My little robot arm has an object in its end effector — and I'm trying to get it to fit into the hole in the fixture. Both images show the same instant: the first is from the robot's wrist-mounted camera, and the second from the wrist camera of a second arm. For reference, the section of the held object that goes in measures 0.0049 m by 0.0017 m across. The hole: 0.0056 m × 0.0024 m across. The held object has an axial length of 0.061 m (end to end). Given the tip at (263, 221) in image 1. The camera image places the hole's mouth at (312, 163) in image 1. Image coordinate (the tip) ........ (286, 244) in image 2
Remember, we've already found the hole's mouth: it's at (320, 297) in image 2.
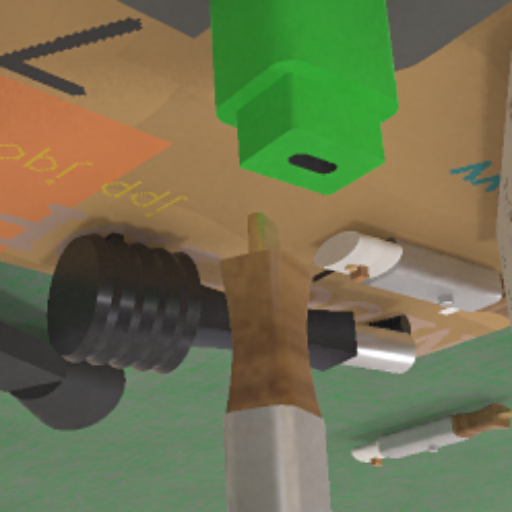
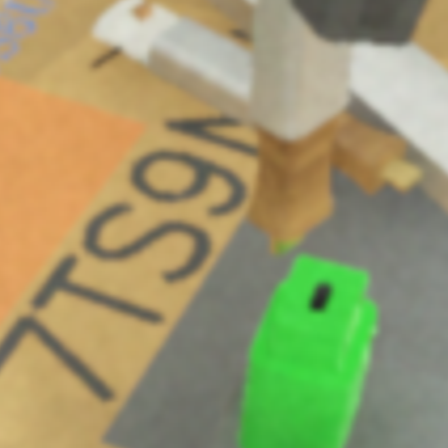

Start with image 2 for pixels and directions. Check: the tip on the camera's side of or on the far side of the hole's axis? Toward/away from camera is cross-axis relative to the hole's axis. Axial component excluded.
far side
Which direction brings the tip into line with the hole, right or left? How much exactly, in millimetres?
5.0 mm right
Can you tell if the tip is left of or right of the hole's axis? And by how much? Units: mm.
5.0 mm left
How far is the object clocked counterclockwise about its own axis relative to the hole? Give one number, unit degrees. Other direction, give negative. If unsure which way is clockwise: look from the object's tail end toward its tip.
-27
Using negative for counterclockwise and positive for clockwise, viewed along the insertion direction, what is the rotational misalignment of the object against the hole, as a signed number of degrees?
+27°
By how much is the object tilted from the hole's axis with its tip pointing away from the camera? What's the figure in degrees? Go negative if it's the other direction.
1
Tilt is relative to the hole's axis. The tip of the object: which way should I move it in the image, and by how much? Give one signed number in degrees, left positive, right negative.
3°
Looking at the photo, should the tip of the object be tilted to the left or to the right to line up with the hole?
To the left.
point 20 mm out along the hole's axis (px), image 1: (330, 357)
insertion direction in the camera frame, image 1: [-0.07, -0.94, 0.33]
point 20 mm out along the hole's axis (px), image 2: (344, 164)
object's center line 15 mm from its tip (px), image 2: (295, 143)
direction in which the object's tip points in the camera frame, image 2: [0.01, 0.63, 0.78]
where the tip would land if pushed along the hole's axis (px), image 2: (282, 272)
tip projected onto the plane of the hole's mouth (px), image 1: (260, 180)
